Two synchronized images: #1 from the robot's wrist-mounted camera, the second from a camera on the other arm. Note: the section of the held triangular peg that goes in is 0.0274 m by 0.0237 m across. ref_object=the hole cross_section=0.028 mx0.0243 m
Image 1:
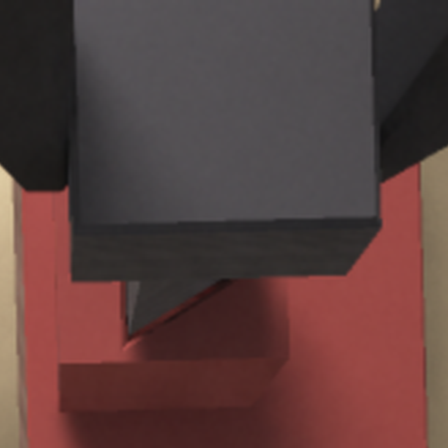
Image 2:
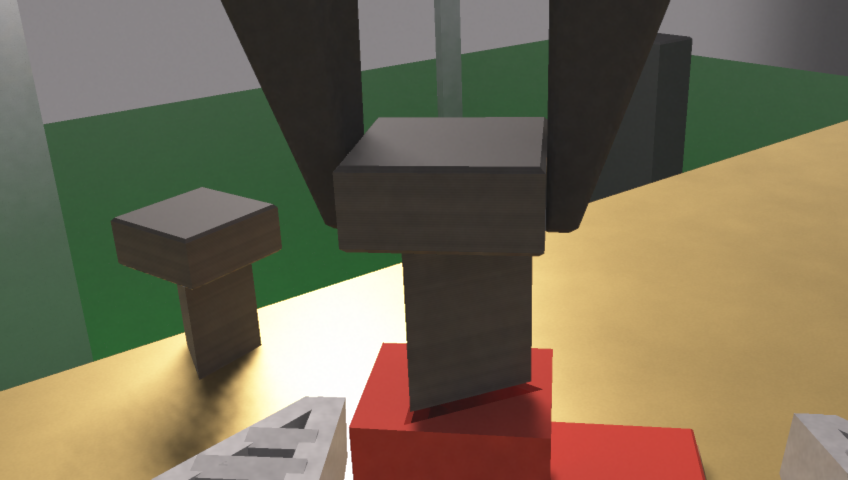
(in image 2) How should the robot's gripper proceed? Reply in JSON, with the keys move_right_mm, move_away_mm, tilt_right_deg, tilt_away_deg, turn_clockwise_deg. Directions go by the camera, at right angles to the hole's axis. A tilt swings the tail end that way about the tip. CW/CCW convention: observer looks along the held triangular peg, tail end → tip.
{"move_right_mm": 0.1, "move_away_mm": 0.0, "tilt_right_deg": 0, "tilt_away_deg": 0, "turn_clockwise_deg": 0}
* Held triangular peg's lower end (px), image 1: (172,255)
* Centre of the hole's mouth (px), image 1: (171,259)
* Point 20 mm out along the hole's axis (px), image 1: (187,206)
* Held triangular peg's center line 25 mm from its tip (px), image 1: (192,185)
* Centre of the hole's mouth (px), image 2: (457,385)
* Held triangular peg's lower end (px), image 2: (457,378)
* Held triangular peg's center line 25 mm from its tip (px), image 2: (453,271)
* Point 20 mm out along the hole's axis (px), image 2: (455,301)
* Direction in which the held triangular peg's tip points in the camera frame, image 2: [0.04, 0.93, 0.37]
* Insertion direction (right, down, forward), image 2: [0.04, 0.93, 0.37]
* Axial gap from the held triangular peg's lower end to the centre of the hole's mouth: 1.8 mm
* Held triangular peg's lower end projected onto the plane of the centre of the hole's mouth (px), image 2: (457,385)
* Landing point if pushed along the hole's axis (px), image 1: (170,259)
